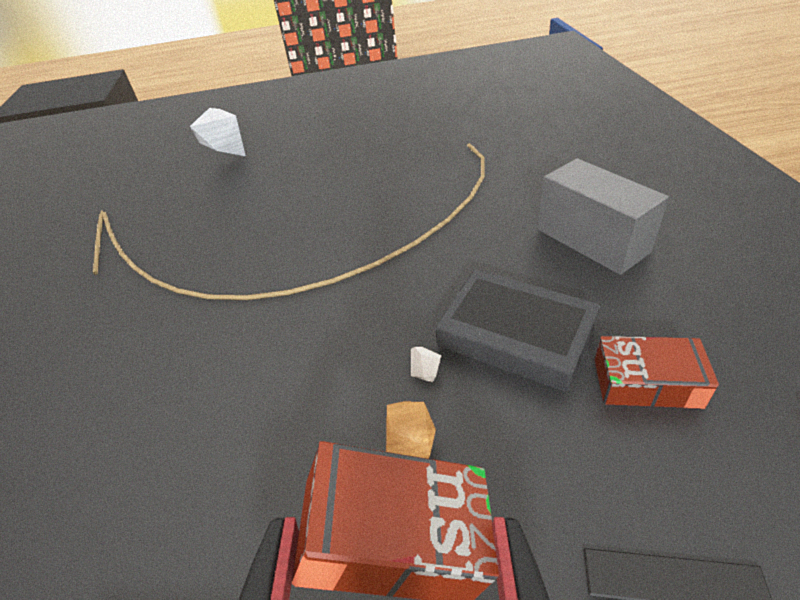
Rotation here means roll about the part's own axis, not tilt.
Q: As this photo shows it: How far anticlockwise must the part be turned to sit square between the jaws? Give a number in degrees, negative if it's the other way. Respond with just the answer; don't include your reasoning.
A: +17
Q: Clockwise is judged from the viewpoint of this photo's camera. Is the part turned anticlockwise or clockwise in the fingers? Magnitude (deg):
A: Clockwise, 17°
